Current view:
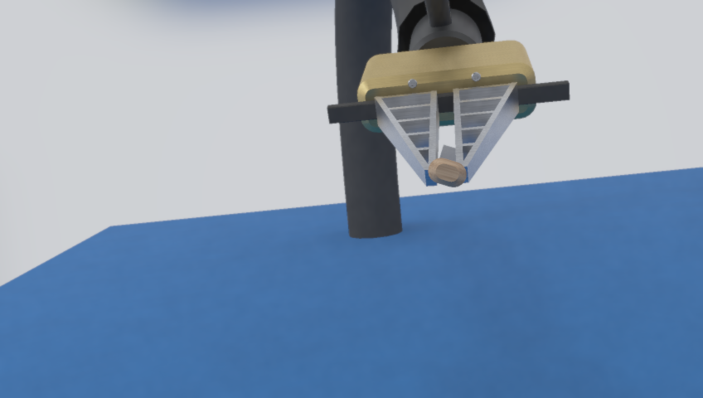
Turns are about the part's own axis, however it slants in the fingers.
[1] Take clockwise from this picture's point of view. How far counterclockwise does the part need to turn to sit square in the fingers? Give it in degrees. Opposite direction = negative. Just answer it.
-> +22
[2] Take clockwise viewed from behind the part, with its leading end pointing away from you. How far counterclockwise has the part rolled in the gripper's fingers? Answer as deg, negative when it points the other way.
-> +22
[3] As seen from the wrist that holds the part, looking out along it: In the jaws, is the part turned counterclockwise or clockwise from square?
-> counterclockwise
